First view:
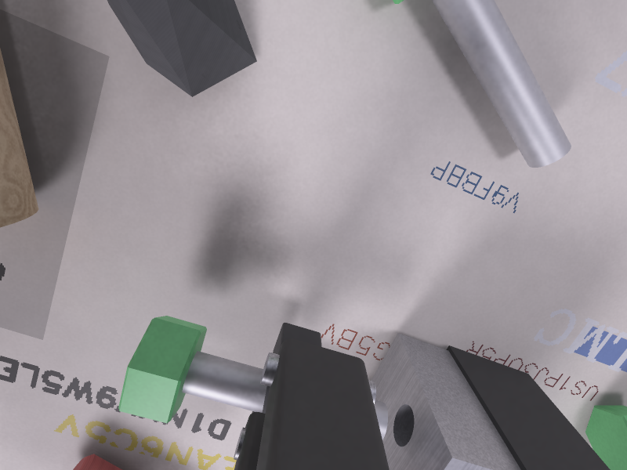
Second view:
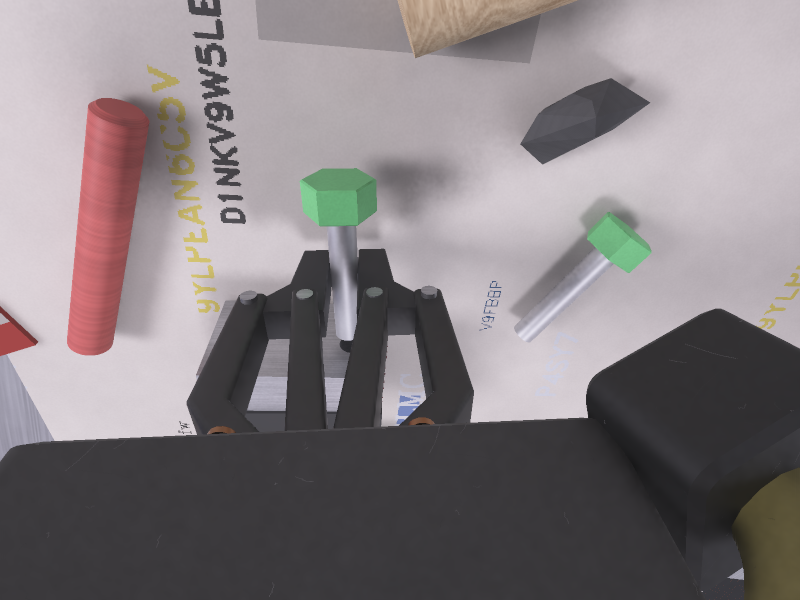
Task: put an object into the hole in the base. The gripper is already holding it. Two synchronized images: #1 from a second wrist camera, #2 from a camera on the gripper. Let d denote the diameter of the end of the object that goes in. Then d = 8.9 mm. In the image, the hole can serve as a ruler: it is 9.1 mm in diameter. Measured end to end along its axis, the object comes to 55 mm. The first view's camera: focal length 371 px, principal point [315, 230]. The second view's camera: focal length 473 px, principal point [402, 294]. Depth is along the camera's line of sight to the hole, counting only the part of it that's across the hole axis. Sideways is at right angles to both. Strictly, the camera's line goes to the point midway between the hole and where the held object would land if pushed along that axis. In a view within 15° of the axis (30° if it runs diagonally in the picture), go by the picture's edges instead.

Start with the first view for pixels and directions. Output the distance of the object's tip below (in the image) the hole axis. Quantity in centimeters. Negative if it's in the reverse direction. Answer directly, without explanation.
0.10

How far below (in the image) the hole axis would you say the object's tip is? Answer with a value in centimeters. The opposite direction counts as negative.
0.10

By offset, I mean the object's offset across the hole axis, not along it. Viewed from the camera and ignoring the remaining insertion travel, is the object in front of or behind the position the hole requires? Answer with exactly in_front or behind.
behind

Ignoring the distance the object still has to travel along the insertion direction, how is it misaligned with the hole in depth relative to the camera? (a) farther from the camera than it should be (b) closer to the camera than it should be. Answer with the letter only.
a

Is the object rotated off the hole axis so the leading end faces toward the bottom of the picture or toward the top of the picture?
up

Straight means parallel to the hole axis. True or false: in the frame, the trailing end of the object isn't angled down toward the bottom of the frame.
False

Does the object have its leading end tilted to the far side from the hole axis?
no

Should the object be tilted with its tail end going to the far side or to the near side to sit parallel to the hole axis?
near side
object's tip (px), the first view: [380, 422]
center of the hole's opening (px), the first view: [403, 424]
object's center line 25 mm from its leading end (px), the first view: [277, 394]
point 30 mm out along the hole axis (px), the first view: [283, 387]
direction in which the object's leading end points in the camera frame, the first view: [0.95, 0.30, 0.10]
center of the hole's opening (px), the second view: [352, 344]
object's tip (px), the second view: [348, 332]
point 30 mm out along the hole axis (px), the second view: [354, 274]
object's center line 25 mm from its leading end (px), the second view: [344, 271]
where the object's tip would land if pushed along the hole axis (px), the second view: [348, 344]
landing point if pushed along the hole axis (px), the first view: [400, 429]
